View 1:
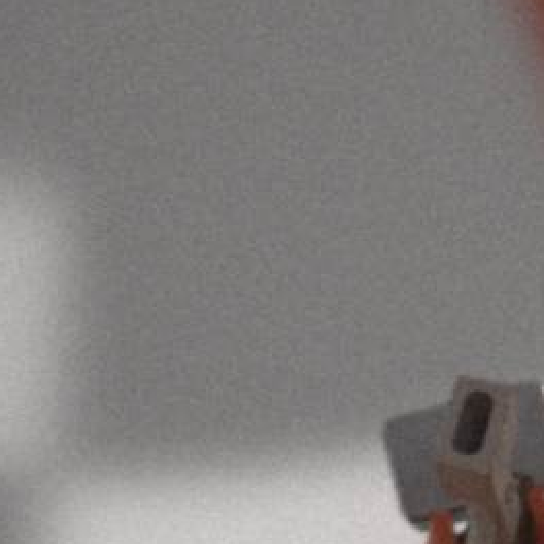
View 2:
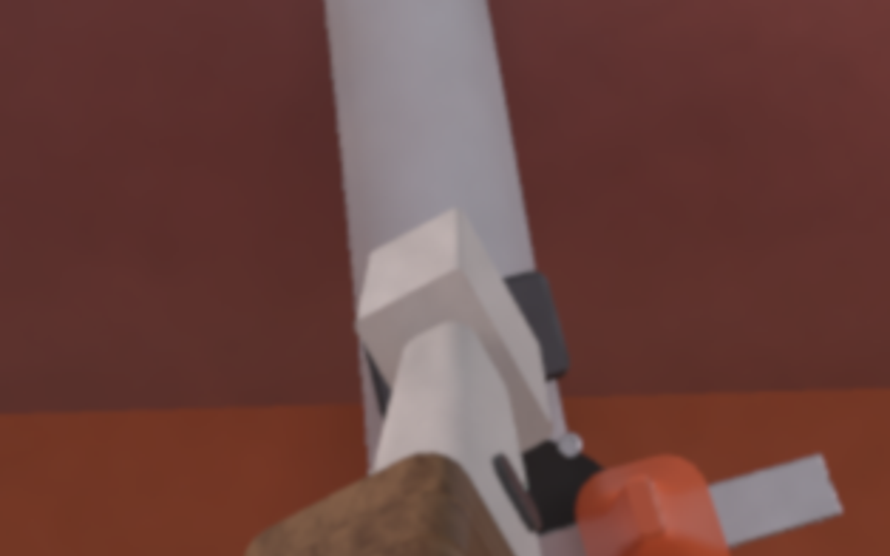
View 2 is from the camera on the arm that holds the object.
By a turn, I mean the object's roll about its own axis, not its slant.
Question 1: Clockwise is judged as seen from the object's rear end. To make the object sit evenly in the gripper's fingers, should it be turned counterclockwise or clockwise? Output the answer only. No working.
Clockwise
